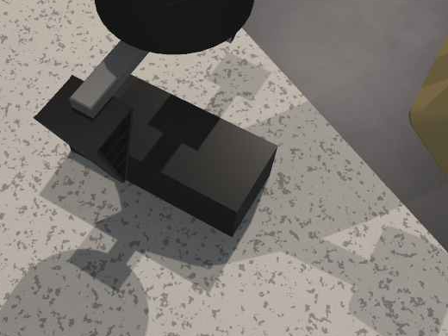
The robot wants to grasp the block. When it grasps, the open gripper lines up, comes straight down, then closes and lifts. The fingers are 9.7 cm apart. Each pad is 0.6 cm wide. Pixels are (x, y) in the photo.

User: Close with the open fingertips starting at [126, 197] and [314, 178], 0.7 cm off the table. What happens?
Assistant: It slips out as the fingers close.
